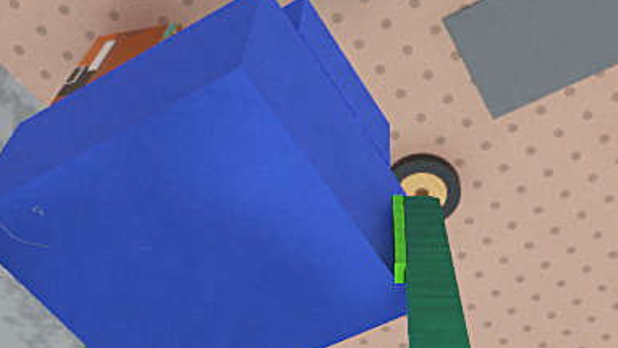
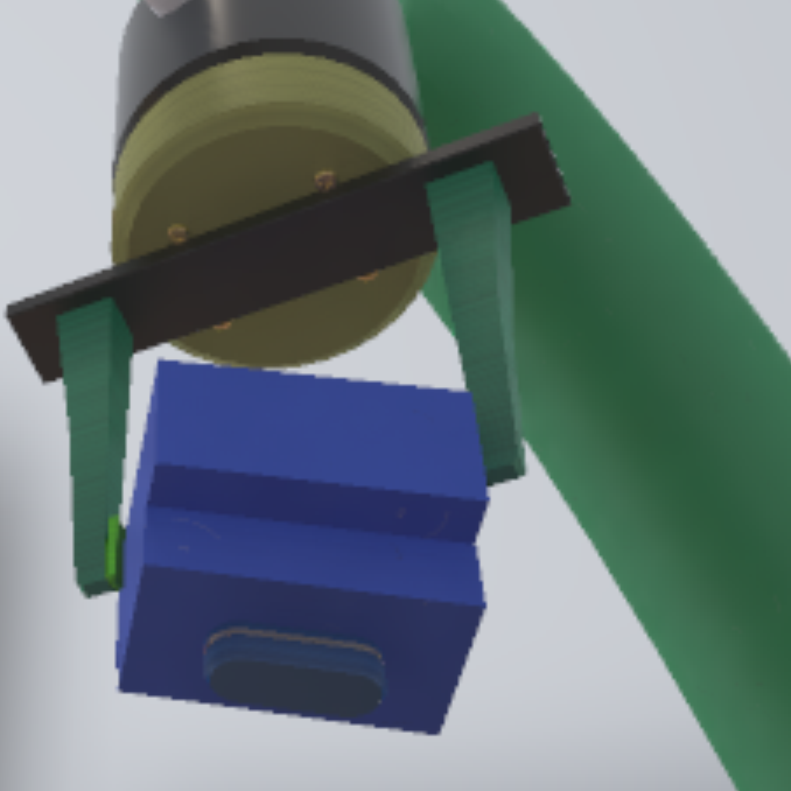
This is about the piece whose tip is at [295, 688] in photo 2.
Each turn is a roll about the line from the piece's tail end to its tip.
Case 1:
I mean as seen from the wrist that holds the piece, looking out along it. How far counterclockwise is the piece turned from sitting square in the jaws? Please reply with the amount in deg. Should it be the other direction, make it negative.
31
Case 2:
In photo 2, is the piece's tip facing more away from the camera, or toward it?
Toward
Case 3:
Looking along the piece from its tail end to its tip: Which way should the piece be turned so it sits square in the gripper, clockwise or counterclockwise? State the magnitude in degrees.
Clockwise, 31°
